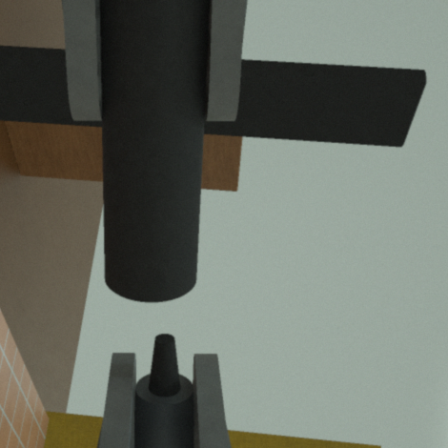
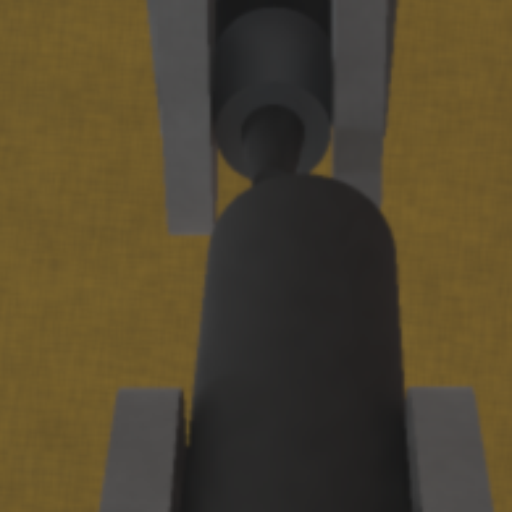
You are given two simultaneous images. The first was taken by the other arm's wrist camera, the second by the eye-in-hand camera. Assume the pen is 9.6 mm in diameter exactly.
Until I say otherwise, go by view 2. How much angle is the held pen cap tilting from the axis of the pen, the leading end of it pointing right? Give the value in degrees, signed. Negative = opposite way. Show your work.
Leading end at [302, 256]
20 mm back along its center line: [298, 405]
If it were straight, that would be at [303, 419]
The difference has a component of 5.3 px left
At about 16.61 px/mm, that's 5.3 / 16.61 = 0.3 mm
Its back end leans asin(0.3 / 20) = 1° that way, so its leading end points right
So: 1
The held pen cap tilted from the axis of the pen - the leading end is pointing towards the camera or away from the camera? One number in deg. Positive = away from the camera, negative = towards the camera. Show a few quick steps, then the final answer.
Leading end at [302, 256]
20 mm back along its center line: [298, 405]
If it were straight, that would be at [303, 419]
The difference has a component of 13.5 px towards the camera
At about 13.81 px/mm, that's 13.5 / 13.81 = 1.0 mm
Its back end leans asin(1.0 / 20) = 3° that way, so its leading end points away from the camera
So: 3
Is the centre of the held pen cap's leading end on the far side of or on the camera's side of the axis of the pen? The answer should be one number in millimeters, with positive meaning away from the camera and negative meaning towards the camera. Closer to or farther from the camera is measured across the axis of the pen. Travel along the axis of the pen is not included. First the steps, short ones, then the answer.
View 2: leading end at [302, 256], pen at [272, 186]
View 1: leading end at [150, 279], pen at [164, 338]
Let g be the gap along the axis, d the offset away from view 2's camera, and s the offset to the right in view 2
s ≈ 2.1 mm
In view 2 it looks 4.8 mm out along the axis: 0.47 g + 0.88 d - 0.01 s = 4.8
In view 1 it looks 8.2 mm out along the axis: 0.85 g + 0.52 d = 8.2
Solving: g = 9.4 mm, d = 0.5 mm
So: 0.5
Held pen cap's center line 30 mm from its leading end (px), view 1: [153, 64]
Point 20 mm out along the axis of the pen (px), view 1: [165, 209]
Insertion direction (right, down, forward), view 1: [0.01, 0.89, 0.46]
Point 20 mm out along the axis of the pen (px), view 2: [270, 331]
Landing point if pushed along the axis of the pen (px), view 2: [301, 193]
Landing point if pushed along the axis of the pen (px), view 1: [150, 336]
